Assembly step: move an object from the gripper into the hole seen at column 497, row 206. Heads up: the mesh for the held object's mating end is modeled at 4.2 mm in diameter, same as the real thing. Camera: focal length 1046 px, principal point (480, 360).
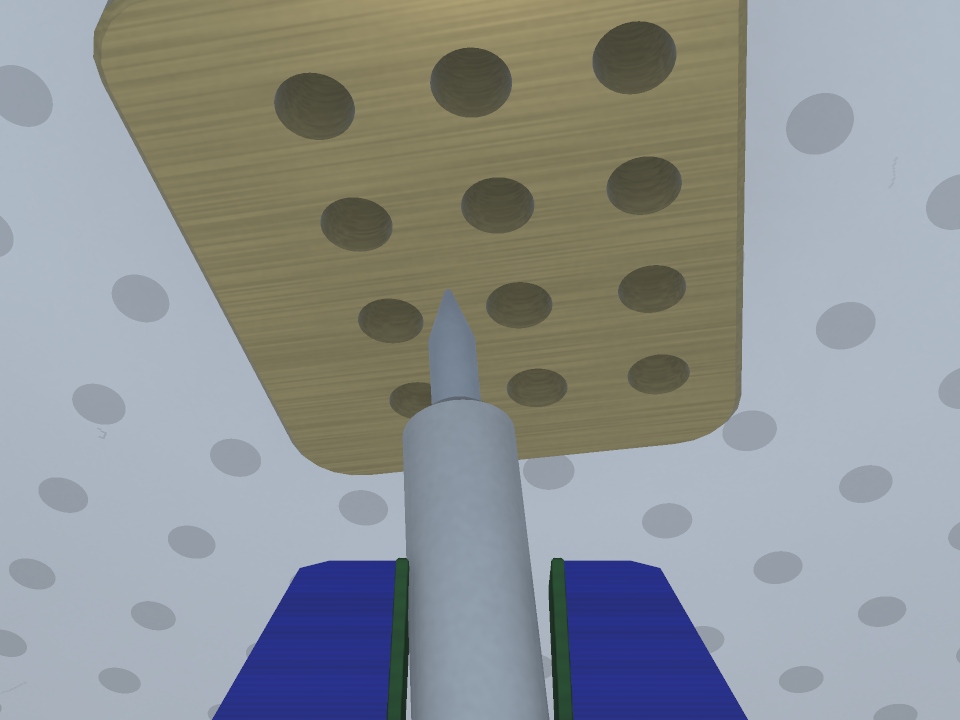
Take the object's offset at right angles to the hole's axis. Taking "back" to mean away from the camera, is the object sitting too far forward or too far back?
too far back
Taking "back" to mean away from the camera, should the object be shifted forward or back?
forward
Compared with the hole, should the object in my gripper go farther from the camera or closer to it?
It should go closer to the camera.
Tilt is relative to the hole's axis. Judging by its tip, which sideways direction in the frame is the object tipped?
Left
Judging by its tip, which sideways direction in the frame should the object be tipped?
Right
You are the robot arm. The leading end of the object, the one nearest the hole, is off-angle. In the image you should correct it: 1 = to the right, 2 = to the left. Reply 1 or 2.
1
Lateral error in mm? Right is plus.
-4 mm
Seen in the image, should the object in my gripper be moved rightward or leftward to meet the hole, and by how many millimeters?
Rightward, 4 mm
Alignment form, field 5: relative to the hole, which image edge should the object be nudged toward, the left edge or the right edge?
Right edge
